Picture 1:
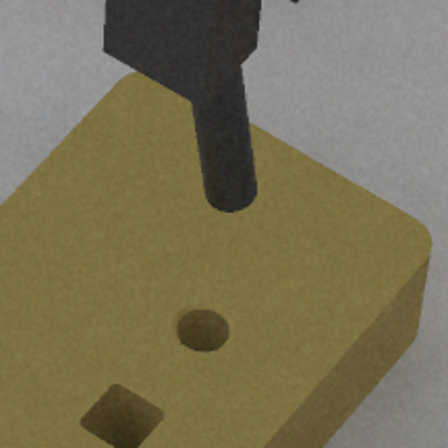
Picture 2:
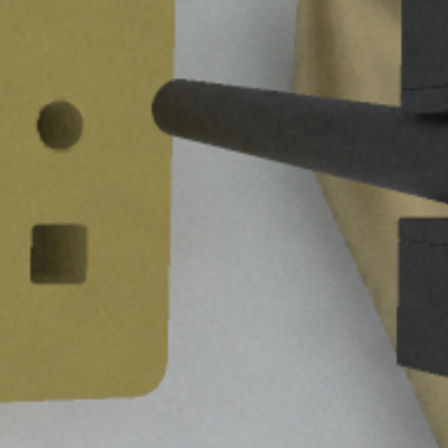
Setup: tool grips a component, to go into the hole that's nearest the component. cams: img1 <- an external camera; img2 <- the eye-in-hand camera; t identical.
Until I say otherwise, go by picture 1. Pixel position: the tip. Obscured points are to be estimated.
(231, 194)
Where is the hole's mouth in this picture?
(203, 328)
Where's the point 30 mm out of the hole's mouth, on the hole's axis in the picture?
(215, 186)
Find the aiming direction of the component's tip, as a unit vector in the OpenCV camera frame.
[0.13, 0.47, 0.88]
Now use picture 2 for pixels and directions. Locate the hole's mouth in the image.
(61, 125)
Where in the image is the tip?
(175, 107)
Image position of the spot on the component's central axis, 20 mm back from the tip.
(263, 123)
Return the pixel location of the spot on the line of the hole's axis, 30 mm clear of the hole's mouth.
(168, 116)
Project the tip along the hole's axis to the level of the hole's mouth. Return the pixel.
(73, 117)
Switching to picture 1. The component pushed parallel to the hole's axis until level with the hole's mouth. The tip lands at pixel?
(219, 328)
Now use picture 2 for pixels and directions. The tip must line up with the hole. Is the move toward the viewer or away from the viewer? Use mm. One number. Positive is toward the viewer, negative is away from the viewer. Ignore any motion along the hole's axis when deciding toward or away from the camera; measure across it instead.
1.8
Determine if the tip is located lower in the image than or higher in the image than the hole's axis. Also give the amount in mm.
higher, 1.0 mm
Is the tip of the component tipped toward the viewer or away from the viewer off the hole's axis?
away
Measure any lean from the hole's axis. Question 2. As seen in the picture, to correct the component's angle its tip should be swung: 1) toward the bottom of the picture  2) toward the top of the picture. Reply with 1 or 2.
1
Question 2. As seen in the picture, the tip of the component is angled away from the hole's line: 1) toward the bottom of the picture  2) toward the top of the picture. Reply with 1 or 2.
2
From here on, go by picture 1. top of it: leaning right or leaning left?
left
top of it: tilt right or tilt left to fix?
right
